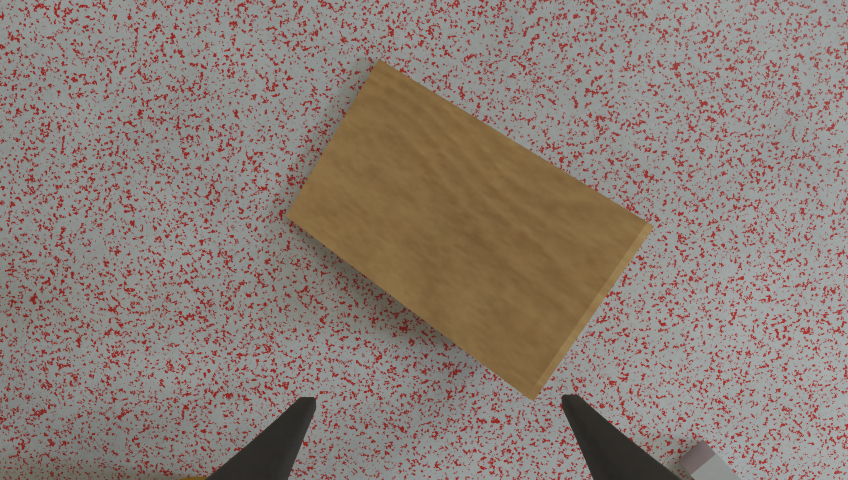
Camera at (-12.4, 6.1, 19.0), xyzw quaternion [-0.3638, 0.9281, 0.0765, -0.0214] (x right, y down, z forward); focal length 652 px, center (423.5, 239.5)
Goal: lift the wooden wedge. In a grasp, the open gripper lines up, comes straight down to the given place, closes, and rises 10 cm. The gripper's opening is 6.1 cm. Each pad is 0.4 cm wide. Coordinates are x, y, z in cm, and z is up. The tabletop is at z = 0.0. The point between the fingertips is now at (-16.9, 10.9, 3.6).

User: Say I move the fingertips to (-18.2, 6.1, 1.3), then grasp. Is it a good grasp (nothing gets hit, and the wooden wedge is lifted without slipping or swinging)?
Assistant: No

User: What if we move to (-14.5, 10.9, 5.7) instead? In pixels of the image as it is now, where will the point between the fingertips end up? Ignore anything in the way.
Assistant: (357, 368)

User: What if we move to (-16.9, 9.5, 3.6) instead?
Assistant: (476, 364)

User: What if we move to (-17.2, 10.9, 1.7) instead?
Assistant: (447, 382)

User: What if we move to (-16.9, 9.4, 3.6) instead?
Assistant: (478, 361)

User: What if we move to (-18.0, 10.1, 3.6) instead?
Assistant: (492, 410)
